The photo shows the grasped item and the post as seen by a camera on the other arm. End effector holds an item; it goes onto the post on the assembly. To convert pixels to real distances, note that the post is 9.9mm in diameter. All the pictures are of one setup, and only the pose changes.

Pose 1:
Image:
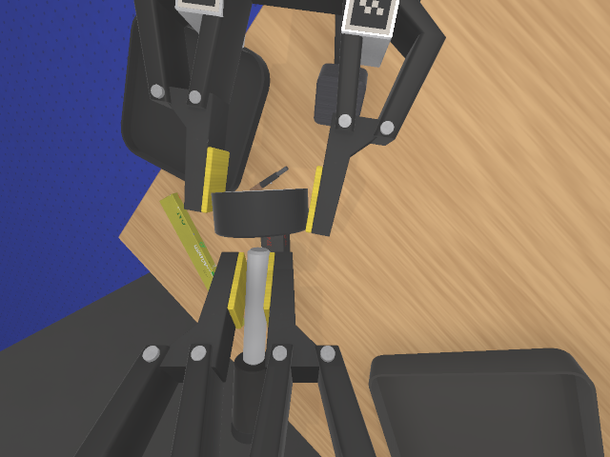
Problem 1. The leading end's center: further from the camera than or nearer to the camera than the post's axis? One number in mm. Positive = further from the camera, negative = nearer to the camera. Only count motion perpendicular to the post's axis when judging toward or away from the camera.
+2
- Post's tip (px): (259, 249)

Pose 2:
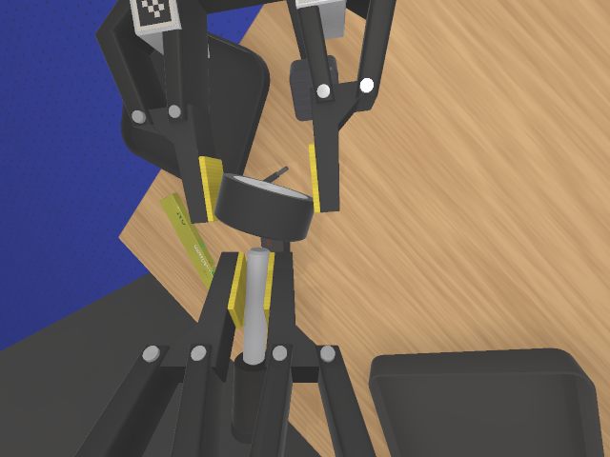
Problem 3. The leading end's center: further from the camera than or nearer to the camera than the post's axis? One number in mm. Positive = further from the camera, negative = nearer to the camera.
+2
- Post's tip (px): (259, 249)

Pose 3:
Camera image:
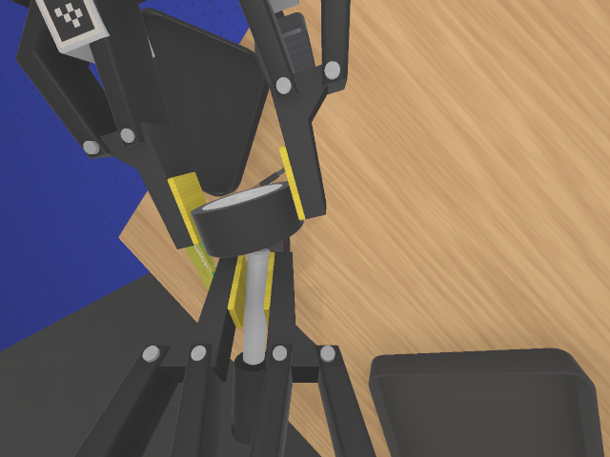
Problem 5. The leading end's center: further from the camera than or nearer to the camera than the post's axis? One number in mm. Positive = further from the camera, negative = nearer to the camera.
-6
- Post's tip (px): (259, 249)

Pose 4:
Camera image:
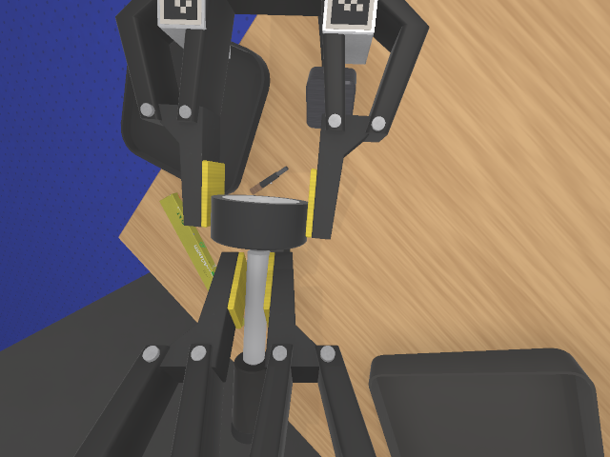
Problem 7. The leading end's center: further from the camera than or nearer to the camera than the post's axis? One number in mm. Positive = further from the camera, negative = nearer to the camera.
0
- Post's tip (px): (259, 249)

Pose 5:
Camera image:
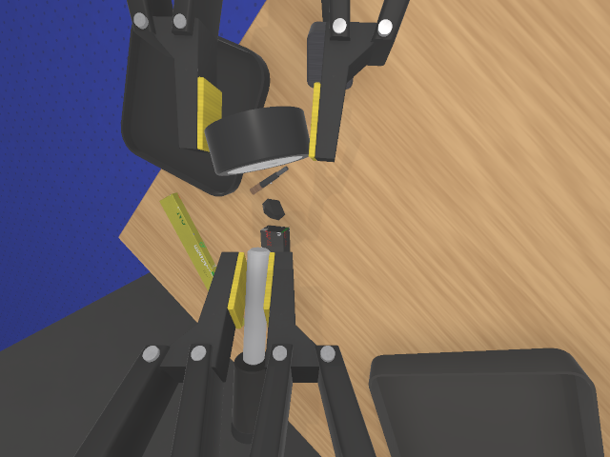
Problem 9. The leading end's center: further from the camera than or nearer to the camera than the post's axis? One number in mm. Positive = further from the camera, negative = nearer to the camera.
+1
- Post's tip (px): (259, 249)

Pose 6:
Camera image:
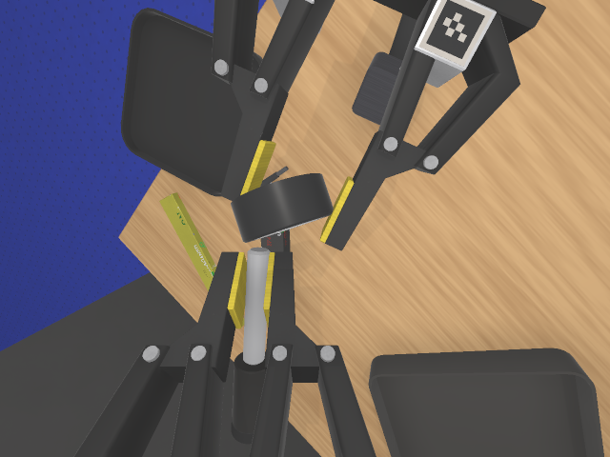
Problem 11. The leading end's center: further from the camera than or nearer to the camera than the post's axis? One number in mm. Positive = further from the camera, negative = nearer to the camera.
-1
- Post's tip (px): (259, 249)

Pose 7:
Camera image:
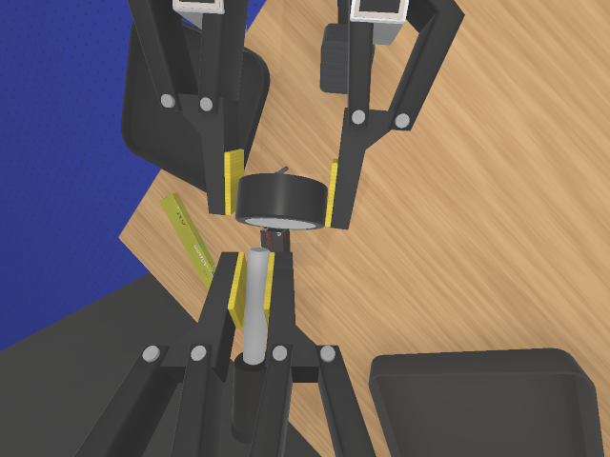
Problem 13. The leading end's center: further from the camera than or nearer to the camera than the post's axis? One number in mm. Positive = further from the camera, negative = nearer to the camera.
+5
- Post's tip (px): (259, 249)
